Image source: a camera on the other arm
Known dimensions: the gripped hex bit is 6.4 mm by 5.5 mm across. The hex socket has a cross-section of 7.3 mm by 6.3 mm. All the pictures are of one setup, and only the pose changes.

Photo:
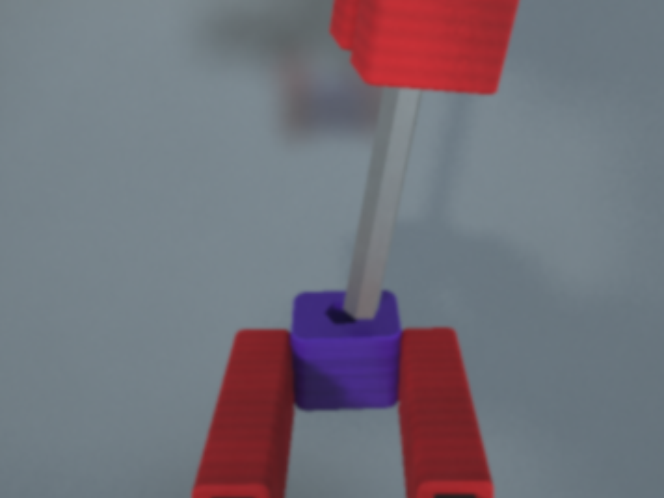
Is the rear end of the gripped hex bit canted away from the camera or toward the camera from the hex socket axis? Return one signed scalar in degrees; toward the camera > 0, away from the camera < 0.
-2

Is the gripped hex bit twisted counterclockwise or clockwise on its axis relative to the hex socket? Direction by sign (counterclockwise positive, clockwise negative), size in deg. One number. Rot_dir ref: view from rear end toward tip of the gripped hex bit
11

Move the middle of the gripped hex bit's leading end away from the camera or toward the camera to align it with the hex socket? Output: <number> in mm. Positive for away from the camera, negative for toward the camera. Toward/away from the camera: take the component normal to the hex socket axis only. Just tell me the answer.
3

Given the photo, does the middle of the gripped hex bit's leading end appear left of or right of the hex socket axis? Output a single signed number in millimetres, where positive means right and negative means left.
3

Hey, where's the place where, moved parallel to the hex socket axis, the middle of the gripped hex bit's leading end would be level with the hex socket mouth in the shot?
(360, 324)

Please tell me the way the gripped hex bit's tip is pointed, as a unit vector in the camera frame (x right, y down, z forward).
[-0.17, 0.92, 0.35]

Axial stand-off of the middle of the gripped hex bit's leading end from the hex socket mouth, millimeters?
3 mm

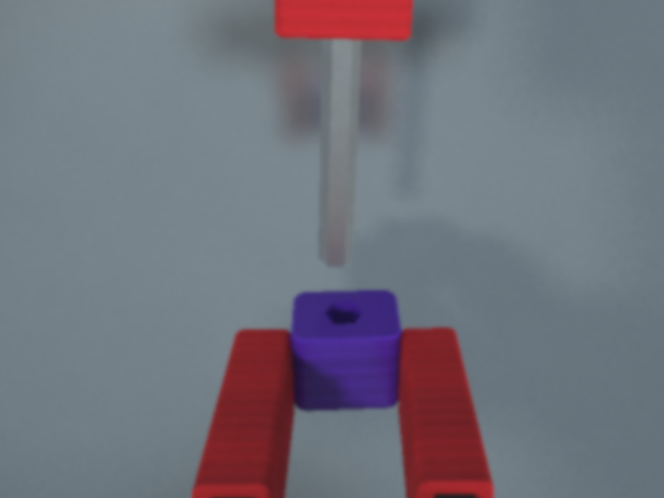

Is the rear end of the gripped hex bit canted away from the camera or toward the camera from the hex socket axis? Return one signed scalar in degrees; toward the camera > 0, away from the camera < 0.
-1

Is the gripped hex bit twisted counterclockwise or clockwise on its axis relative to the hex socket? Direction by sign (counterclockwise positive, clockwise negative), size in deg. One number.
1

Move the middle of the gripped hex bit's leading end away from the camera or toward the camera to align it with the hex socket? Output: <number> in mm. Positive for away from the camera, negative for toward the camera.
-7

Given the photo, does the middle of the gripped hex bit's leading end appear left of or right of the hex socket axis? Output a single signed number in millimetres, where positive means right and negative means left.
-2

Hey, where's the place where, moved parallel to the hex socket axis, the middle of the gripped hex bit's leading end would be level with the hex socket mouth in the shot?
(335, 290)

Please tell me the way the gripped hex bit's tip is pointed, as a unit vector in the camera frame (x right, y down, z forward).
[-0.05, 0.93, 0.38]

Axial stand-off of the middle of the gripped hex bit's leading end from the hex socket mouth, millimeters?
7 mm

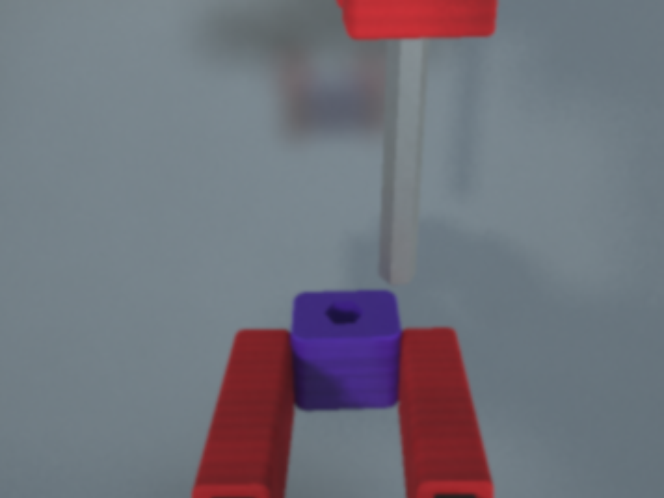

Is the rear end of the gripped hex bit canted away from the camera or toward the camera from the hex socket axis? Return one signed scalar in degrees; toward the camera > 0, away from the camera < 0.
-1

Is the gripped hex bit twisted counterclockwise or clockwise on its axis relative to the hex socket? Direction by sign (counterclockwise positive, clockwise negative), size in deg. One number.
4

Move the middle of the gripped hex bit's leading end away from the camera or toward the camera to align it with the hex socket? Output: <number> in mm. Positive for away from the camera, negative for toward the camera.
3

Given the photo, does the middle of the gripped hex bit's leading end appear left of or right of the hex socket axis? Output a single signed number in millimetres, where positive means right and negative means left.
9

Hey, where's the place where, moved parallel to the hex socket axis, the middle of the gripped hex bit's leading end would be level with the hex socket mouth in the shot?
(395, 323)

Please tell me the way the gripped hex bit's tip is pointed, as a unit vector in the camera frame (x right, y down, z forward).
[-0.03, 0.93, 0.37]

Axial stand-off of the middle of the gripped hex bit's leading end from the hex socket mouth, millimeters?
10 mm

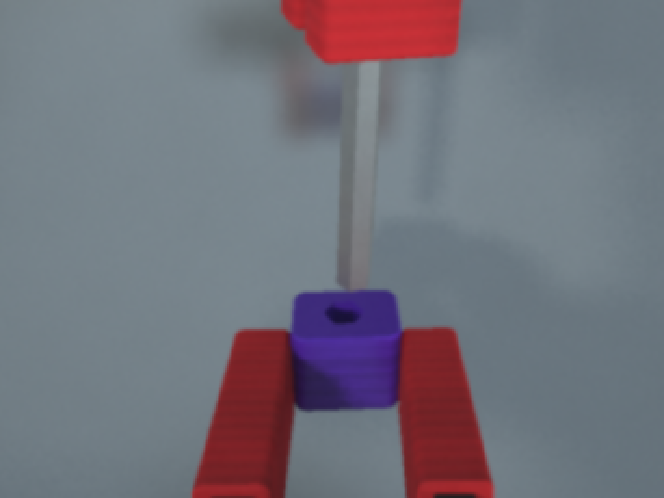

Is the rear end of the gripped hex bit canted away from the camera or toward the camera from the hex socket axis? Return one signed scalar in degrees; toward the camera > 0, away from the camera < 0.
1

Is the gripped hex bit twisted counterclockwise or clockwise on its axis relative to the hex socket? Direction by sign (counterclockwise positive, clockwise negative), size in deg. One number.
16

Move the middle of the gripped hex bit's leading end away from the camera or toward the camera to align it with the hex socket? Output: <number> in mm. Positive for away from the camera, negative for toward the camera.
1

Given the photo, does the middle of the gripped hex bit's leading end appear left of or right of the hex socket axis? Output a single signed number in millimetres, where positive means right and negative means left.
2

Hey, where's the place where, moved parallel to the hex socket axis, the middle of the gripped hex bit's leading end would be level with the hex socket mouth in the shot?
(353, 314)

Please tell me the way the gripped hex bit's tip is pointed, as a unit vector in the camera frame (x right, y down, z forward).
[-0.05, 0.91, 0.40]

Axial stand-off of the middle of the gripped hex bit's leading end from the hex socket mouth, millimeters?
7 mm

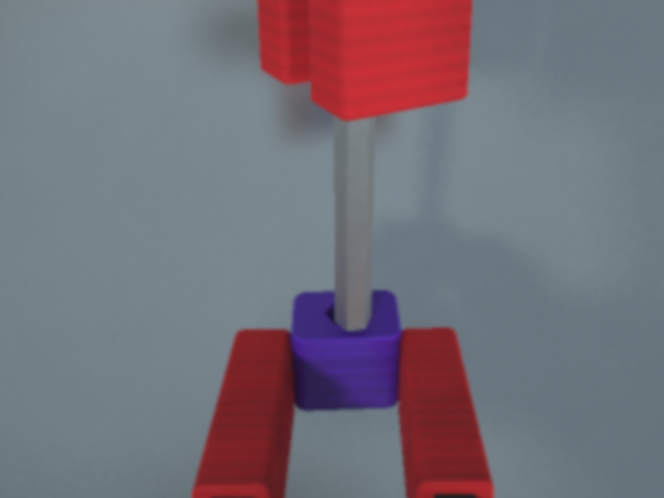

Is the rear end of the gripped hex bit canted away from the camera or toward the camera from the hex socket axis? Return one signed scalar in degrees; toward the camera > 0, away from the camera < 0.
3

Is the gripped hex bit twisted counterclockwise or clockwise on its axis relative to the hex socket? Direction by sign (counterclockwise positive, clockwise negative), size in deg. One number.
8

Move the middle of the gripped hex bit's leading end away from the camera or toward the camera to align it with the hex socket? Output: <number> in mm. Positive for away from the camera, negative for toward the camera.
4

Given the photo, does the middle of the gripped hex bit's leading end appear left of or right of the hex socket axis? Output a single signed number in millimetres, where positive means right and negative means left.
2

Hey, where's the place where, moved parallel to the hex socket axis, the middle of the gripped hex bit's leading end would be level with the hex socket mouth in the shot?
(353, 325)

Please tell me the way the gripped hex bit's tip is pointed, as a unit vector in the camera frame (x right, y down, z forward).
[-0.02, 0.90, 0.44]

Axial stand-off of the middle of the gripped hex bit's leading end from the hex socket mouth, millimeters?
1 mm

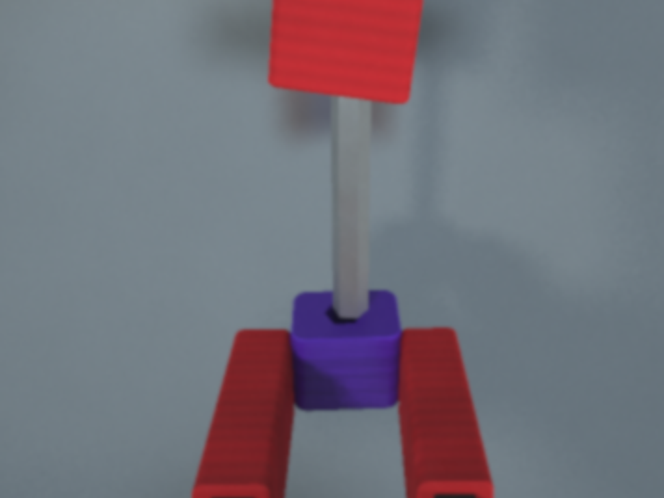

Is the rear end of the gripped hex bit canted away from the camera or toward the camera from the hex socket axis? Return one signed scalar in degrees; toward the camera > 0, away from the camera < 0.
0

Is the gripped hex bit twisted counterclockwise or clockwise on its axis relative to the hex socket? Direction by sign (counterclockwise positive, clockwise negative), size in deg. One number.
-9

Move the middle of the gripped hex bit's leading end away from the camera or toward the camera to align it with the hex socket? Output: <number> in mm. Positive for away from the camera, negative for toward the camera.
0

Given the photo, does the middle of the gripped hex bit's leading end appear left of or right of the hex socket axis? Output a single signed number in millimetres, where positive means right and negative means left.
1

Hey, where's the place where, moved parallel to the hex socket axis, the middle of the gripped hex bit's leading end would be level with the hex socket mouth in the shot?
(350, 314)

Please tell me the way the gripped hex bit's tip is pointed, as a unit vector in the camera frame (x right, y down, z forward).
[-0.01, 0.92, 0.39]

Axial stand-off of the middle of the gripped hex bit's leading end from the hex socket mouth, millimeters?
1 mm

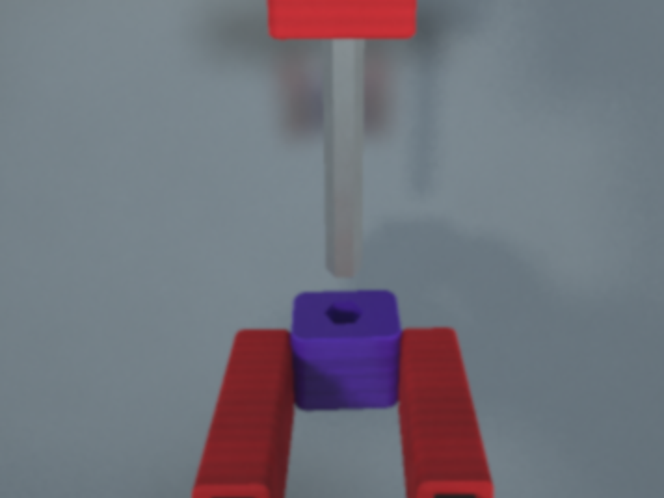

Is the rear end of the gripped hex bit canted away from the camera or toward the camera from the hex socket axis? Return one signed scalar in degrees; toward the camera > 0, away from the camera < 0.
0

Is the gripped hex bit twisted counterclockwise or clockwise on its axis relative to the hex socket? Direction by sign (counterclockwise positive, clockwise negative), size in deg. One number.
0

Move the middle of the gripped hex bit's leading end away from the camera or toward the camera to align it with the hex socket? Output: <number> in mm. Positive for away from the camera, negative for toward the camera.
0

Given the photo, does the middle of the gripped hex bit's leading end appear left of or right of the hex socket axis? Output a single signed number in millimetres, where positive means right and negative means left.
0

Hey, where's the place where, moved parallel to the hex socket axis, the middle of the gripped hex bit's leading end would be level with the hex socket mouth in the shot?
(344, 312)

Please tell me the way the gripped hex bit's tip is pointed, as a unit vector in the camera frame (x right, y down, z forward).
[-0.01, 0.92, 0.39]

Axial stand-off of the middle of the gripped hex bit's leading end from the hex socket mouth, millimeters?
9 mm

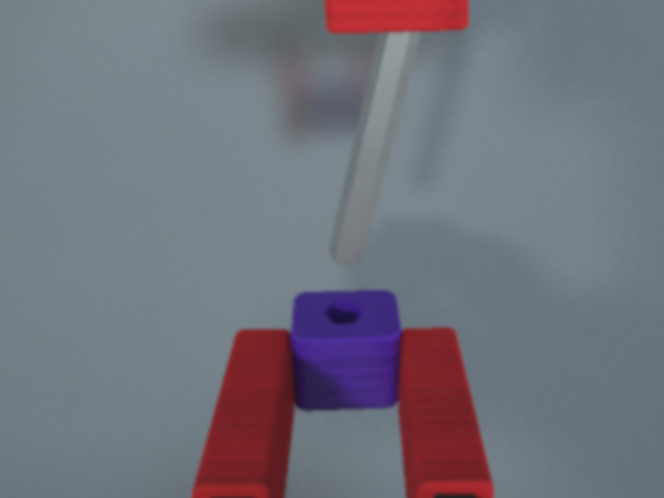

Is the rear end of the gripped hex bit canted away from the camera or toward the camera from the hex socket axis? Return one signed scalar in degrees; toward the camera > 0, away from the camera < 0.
-1

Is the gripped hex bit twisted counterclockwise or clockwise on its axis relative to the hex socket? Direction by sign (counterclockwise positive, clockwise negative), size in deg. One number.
-10

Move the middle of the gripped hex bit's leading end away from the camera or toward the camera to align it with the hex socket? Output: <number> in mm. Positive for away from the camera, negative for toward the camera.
-2

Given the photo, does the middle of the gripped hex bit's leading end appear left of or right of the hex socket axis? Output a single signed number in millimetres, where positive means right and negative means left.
0

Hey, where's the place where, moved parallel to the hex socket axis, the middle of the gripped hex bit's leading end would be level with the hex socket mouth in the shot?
(345, 305)

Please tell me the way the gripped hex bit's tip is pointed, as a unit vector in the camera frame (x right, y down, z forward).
[-0.22, 0.91, 0.36]

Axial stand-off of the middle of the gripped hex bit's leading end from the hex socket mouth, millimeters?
10 mm
